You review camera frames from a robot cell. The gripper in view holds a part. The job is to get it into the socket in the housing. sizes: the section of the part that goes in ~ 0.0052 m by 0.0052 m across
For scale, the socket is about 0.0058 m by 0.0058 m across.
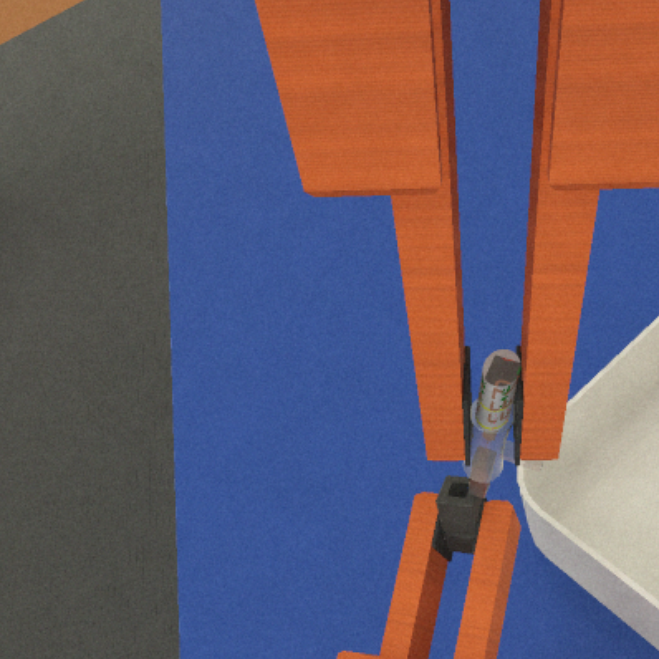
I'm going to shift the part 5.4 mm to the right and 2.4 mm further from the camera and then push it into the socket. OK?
Not yet. That move goes the wrong way. Tilt the part's tail end 11.0° to the left and 13.0° further from the camera, pivoting on its tip. Twist it 3.3° anticlockwise, as seen from its tail end. Move the part 5.4 mm to the left and 2.4 mm further from the camera. Then slide it straight in.

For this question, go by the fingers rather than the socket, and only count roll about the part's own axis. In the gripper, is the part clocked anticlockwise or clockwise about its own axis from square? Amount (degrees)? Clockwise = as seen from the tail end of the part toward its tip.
Hard to tell from this view: somewhere between 43.0° clockwise and 13.0° clockwise. A closer look or another angle would help.

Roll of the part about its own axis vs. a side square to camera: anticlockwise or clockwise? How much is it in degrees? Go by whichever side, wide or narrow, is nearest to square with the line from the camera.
Can't tell exactly from this view: somewhere between 15.0° clockwise and 16.0° anticlockwise. A closer look or another angle would help.

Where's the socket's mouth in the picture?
(459, 489)

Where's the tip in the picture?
(478, 489)

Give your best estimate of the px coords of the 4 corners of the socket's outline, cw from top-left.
(452, 481), (471, 483), (465, 497), (446, 495)

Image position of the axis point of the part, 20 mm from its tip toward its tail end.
(487, 442)

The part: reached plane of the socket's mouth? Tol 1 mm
yes

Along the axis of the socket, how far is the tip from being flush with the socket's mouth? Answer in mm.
1.0 mm

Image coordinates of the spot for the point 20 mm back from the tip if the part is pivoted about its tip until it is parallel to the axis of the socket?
(469, 431)

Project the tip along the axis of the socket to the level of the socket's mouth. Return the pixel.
(478, 492)

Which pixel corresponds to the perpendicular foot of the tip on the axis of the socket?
(458, 487)
